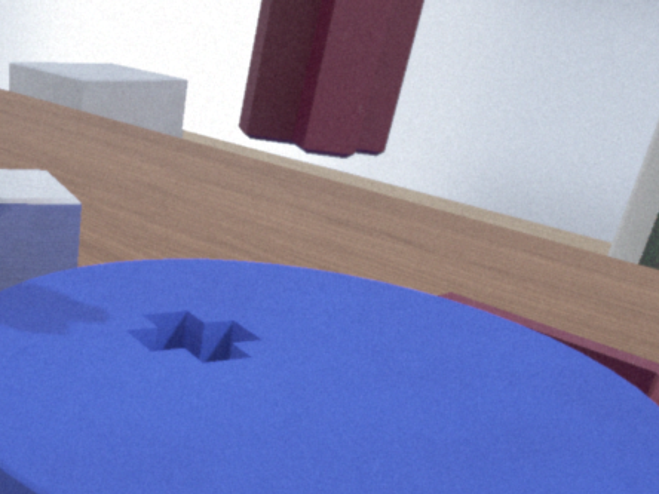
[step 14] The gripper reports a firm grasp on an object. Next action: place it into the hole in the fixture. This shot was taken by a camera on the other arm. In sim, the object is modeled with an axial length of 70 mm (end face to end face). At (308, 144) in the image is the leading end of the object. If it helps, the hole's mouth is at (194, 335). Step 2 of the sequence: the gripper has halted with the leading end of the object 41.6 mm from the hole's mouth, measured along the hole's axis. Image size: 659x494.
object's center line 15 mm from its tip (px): (330, 44)
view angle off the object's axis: 83 degrees
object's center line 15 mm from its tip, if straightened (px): (327, 44)
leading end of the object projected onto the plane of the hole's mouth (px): (265, 376)

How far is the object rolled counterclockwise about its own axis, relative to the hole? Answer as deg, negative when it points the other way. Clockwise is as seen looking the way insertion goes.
-22

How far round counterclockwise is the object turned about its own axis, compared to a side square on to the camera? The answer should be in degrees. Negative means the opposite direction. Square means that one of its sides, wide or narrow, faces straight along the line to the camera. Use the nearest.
16

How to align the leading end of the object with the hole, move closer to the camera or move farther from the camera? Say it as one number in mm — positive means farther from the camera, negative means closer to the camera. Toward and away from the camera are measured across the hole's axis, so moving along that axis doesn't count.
16

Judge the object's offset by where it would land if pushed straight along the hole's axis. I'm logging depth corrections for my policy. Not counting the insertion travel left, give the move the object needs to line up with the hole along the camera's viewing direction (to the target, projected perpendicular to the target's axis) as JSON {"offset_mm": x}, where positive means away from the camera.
{"offset_mm": 16}

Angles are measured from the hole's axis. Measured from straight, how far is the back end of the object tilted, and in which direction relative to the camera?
2°, away from the camera

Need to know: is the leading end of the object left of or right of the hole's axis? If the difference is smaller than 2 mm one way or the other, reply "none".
right

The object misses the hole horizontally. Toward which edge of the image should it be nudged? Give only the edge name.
left
